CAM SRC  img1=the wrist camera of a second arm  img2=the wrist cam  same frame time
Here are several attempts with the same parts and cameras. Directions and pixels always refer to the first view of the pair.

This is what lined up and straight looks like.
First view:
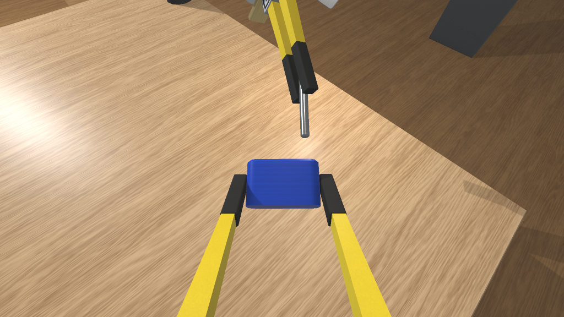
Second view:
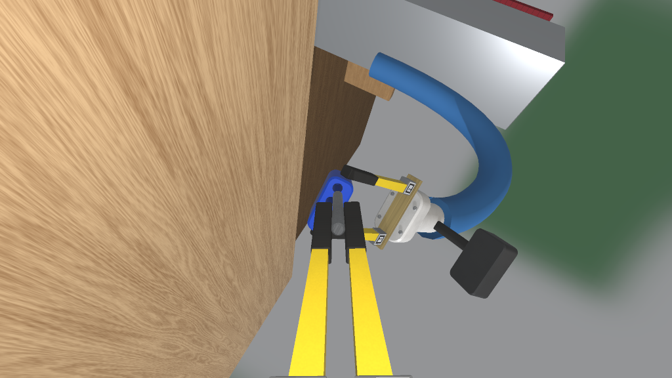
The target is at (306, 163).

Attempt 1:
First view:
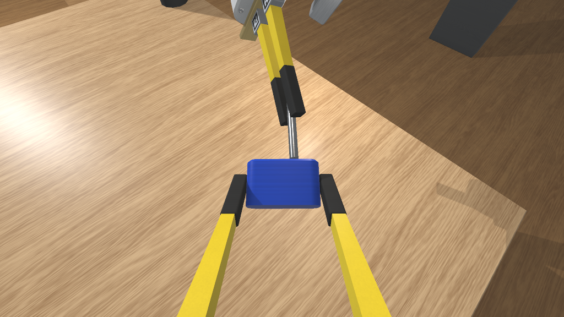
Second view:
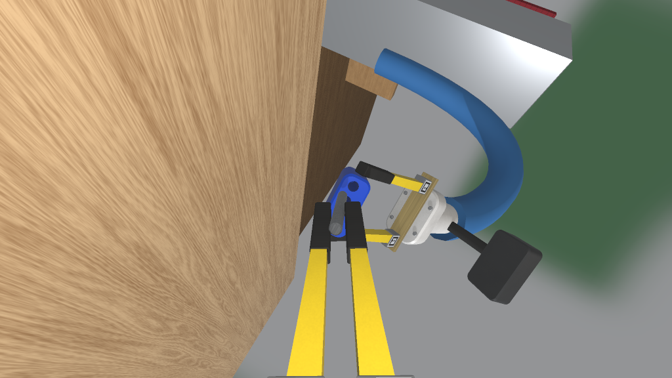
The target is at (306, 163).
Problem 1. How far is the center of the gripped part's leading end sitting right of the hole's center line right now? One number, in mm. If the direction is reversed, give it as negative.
-9.2
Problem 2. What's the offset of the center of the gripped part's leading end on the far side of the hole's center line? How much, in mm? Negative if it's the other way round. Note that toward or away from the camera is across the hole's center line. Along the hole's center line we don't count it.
4.2
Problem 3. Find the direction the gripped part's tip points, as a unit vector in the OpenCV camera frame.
[0.03, 0.93, -0.38]
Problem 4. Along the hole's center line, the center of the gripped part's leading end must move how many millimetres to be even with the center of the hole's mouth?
4.7 mm

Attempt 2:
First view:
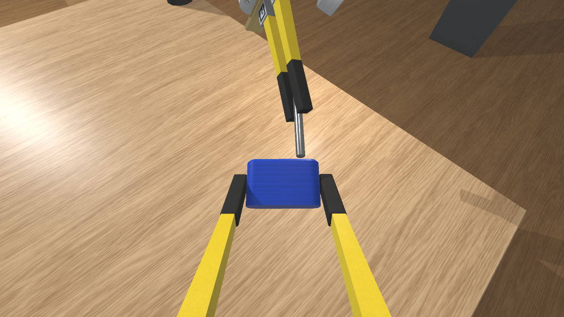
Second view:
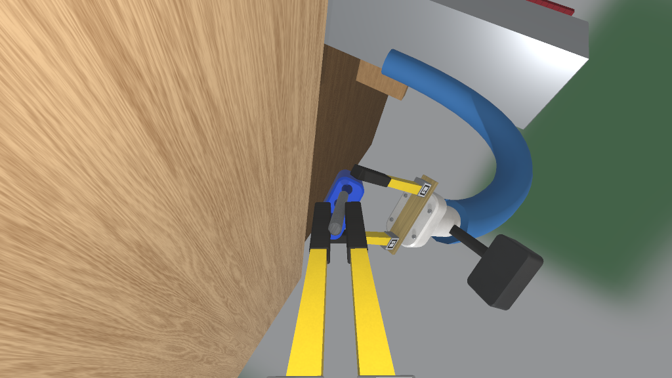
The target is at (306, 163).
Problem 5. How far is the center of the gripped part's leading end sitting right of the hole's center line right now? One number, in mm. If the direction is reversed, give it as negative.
-3.9
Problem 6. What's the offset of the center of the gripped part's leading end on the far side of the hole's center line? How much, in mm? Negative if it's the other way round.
0.5
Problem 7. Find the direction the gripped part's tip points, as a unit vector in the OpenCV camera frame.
[0.03, 0.93, -0.36]
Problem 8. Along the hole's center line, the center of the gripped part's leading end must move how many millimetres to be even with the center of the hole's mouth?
5.7 mm

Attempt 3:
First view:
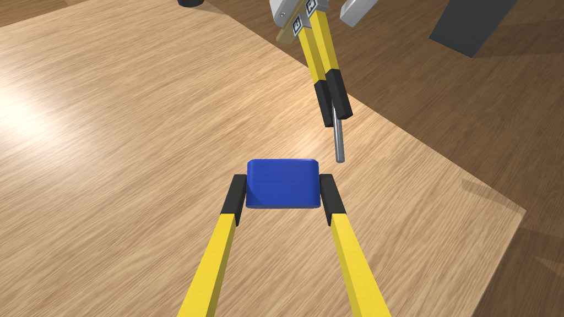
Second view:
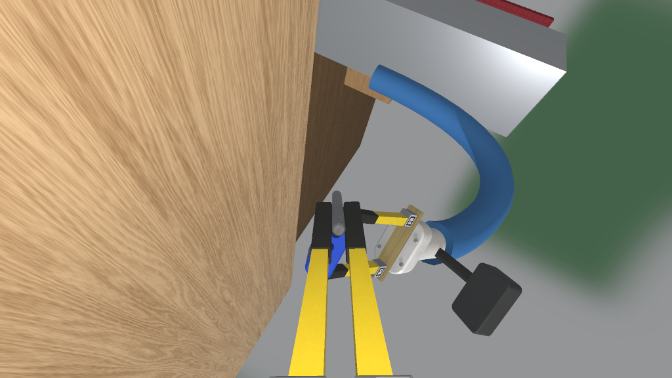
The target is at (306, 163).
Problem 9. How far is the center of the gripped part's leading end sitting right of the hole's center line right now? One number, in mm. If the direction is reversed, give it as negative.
27.2
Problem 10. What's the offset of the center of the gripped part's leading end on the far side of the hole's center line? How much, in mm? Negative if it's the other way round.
19.8
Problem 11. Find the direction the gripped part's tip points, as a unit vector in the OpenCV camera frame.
[0.00, 0.96, -0.30]
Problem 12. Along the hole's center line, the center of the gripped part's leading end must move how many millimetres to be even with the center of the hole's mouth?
5.3 mm

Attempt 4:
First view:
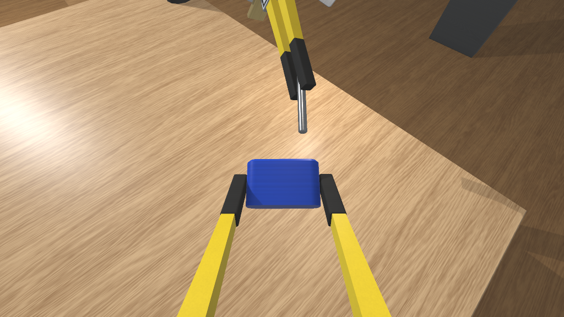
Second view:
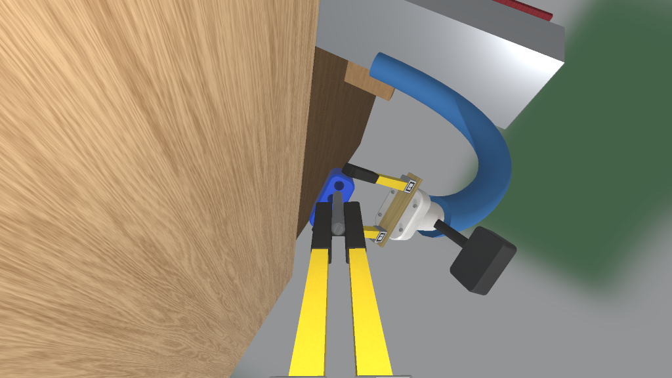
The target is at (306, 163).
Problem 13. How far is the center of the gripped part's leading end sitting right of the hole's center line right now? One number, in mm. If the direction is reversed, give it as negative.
-1.6
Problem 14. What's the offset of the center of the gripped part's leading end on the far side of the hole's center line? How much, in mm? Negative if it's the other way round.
0.5
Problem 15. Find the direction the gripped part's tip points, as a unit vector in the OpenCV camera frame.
[0.00, 0.95, -0.31]
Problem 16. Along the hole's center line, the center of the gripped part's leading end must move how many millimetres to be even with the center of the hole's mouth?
26.3 mm
